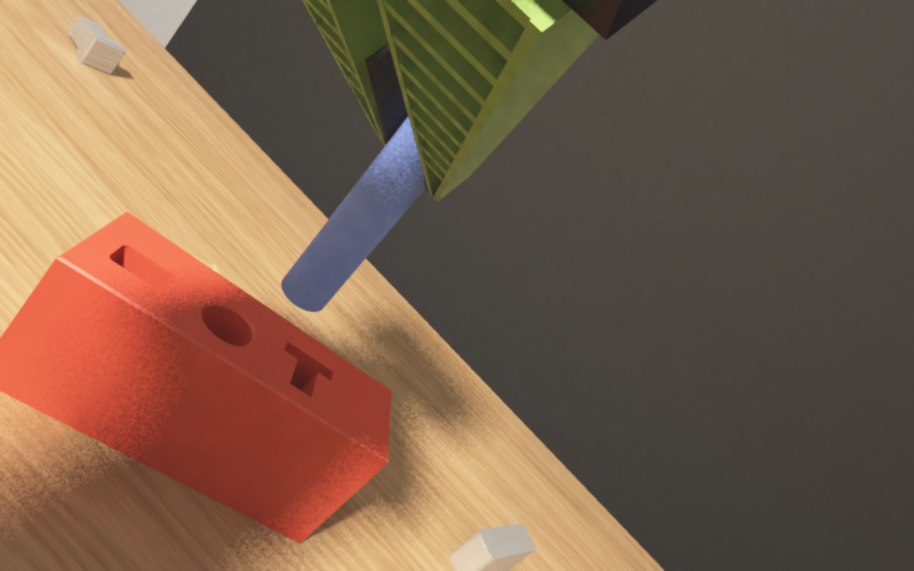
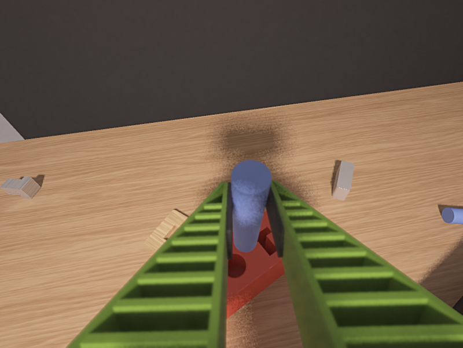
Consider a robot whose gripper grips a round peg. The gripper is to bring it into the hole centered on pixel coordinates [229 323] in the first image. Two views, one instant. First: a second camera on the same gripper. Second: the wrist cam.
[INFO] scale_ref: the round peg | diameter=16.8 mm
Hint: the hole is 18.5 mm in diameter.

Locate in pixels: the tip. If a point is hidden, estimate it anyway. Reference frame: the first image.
(303, 293)

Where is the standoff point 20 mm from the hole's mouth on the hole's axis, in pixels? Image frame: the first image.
(264, 283)

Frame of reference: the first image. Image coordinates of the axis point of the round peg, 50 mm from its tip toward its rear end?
(389, 186)

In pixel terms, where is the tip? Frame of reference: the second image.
(245, 240)

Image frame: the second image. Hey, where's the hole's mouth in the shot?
(234, 264)

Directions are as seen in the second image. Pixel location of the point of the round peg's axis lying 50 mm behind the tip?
(247, 212)

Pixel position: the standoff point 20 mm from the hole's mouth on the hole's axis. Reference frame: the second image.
(233, 254)

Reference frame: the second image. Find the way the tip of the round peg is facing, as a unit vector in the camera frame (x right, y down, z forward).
[0.02, 0.54, 0.84]

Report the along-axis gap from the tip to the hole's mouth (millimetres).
24 mm

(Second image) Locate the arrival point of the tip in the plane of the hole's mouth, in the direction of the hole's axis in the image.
(245, 253)

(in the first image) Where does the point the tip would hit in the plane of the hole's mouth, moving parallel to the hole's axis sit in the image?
(261, 340)

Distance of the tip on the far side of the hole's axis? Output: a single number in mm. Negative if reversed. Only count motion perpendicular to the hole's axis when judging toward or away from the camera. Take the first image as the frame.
+4

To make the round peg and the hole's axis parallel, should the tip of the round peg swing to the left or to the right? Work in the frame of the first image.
left

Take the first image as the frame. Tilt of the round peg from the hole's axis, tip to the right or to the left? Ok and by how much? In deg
right, 2.6°

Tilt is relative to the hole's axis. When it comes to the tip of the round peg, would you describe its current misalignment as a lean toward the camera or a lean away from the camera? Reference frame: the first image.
Away

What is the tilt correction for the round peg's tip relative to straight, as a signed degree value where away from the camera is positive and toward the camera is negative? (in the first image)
-7.9°

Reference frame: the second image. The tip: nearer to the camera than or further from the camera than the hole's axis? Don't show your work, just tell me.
further
